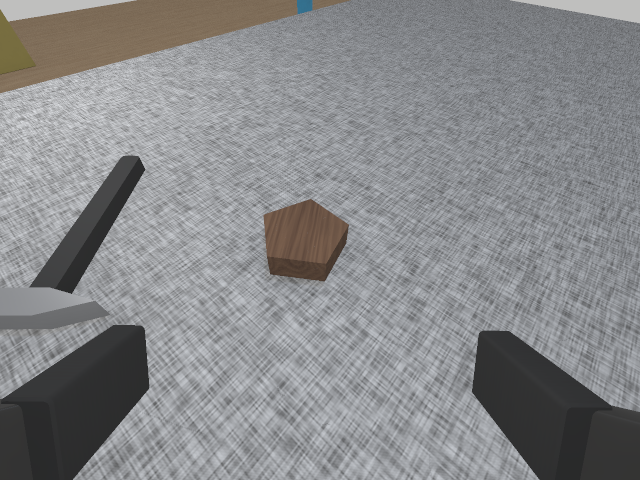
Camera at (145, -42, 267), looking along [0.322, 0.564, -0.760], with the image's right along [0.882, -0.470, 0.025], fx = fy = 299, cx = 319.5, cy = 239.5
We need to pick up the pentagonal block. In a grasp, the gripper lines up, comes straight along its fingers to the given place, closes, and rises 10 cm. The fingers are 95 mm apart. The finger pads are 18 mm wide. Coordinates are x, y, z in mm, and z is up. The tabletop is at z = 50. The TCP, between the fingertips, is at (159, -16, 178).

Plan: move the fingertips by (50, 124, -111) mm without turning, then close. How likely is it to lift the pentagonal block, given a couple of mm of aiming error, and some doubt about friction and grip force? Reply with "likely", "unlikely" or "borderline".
borderline

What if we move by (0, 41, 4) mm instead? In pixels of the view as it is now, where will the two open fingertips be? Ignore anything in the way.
(126, 250) and (392, 255)

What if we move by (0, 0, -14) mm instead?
(166, 373) and (456, 377)

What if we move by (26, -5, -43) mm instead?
(258, 376) and (485, 379)

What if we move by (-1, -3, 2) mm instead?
(144, 366) and (483, 370)
